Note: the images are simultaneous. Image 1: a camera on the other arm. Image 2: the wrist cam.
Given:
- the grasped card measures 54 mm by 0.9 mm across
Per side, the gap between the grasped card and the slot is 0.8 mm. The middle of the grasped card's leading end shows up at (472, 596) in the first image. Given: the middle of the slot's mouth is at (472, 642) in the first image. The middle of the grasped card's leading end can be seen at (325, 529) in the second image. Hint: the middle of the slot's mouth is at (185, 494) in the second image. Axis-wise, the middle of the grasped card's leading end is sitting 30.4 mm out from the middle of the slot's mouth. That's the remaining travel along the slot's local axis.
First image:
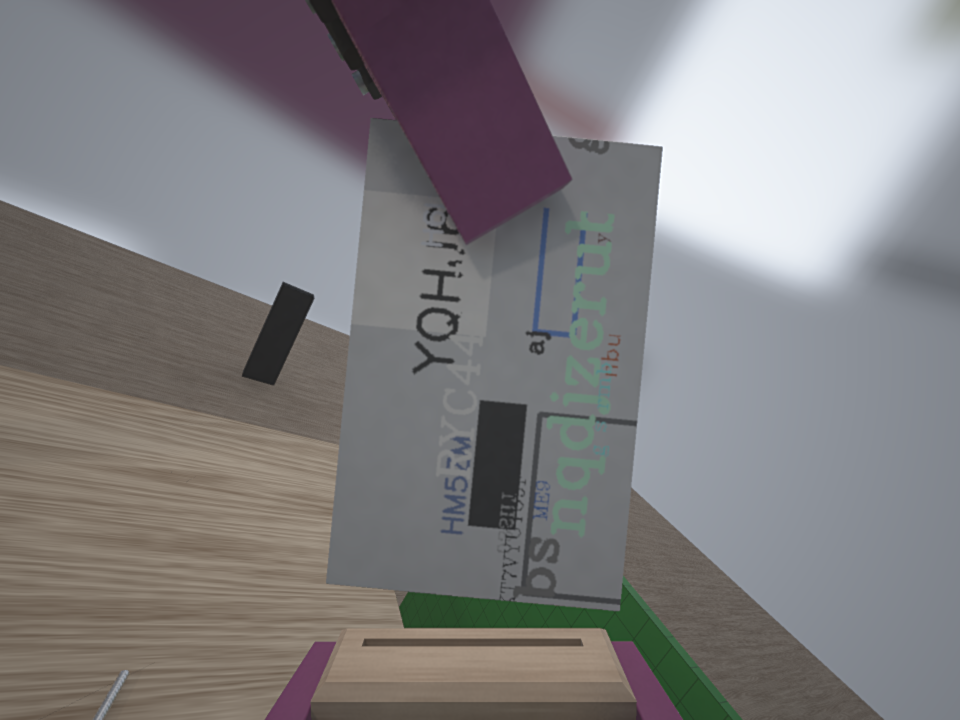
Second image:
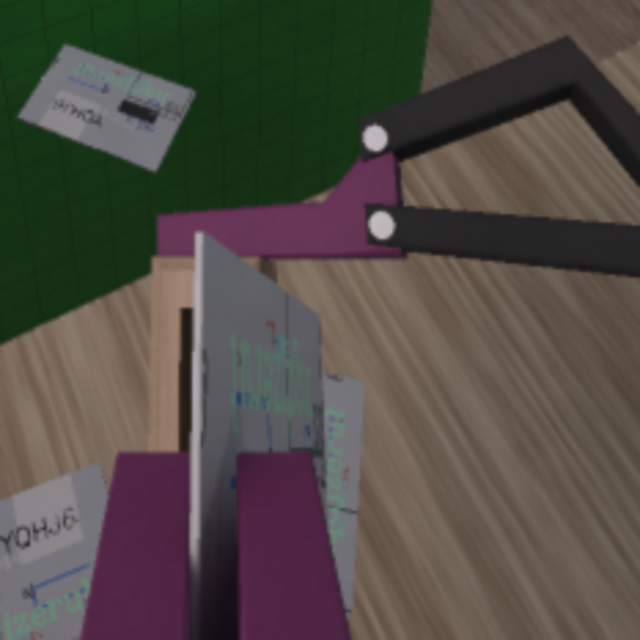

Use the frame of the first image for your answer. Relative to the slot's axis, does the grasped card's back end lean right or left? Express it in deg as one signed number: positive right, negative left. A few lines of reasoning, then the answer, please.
Leading end at (472, 596)
50 mm back along its center line: (498, 326)
If it were straight, that would be at (472, 324)
The difference has a component of 26.6 px right
At about 5.59 px/mm, that's 26.6 / 5.59 = 4.8 mm
Its back end leans asin(4.8 / 50) = 6° that way, so its leading end points left
Answer: 6
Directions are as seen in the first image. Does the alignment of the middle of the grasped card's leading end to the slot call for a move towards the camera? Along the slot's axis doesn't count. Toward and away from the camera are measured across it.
no
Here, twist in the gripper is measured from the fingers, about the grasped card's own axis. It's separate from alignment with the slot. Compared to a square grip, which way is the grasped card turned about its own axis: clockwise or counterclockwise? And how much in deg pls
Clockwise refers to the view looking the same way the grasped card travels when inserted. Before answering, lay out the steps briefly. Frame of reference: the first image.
Across its leading end, its midline runs from (334, 583) to (611, 609)
Square in the fingers, that would run from (333, 585) to (610, 608)
So it's rolled about 1° clockwise
Answer: 1° clockwise
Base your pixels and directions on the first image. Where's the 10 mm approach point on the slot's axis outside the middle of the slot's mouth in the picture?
(472, 605)
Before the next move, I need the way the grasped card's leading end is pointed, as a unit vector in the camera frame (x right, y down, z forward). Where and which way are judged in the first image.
[-0.10, 1.00, 0.00]
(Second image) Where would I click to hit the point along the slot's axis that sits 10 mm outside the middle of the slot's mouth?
(176, 503)
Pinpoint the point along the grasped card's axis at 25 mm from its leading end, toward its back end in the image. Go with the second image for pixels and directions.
(300, 539)
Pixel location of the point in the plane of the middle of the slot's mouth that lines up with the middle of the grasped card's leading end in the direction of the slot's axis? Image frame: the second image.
(332, 497)
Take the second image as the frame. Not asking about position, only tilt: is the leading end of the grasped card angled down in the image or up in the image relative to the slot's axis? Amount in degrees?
5° down
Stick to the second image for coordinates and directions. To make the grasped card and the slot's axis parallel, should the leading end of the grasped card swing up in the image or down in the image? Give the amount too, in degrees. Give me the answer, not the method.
5° up
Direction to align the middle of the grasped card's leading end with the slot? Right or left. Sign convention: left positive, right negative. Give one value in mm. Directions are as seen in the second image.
25.4
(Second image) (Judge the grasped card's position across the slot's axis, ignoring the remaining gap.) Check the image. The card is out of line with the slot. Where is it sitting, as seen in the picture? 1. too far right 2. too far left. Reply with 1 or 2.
1
